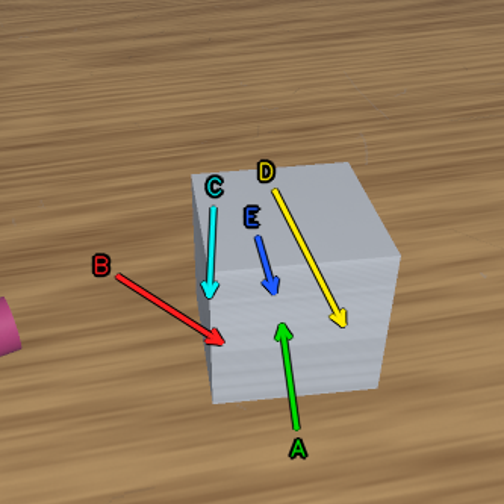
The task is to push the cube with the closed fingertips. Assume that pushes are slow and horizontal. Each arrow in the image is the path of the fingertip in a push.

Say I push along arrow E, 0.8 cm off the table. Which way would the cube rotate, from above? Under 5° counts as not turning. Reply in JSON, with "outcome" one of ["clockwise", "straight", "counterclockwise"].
{"outcome": "straight"}
